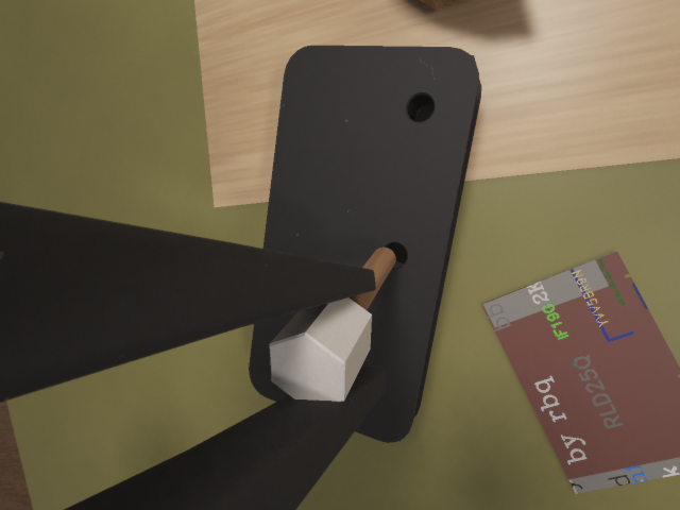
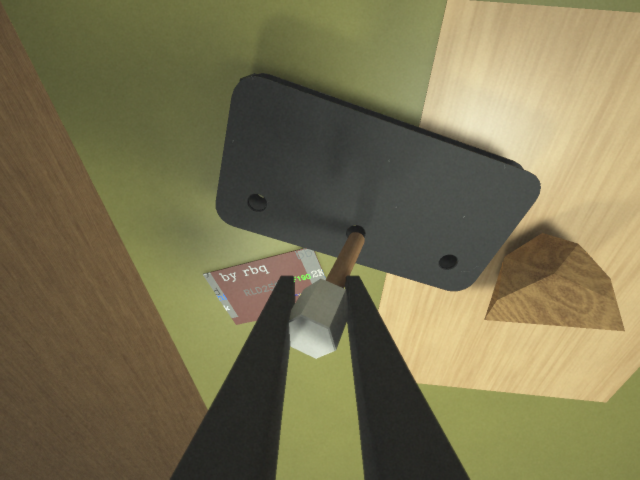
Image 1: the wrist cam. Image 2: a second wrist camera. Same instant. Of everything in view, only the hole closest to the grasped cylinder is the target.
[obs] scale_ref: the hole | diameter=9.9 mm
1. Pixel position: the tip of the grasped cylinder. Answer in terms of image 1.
(384, 258)

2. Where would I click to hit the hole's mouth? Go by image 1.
(394, 255)

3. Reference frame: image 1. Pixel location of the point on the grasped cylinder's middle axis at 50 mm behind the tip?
(337, 326)

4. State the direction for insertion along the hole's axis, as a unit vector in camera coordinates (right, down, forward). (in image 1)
[0.38, -0.10, 0.92]

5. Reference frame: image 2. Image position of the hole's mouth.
(355, 233)

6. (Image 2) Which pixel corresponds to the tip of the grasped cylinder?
(356, 239)

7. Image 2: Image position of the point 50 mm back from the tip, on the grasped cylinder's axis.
(326, 300)

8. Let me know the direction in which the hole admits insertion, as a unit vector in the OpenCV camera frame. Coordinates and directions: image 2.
[0.07, -0.53, 0.85]

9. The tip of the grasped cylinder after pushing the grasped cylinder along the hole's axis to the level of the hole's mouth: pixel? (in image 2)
(356, 231)

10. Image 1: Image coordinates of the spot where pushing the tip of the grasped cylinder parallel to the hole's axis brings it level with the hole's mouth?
(390, 255)

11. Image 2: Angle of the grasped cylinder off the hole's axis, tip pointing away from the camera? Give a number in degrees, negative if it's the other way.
2

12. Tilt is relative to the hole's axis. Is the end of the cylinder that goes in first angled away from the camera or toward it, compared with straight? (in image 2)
away

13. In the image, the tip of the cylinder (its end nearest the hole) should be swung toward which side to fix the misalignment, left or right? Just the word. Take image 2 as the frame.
left

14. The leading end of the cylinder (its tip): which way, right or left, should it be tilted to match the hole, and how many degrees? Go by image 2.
Left, 15°
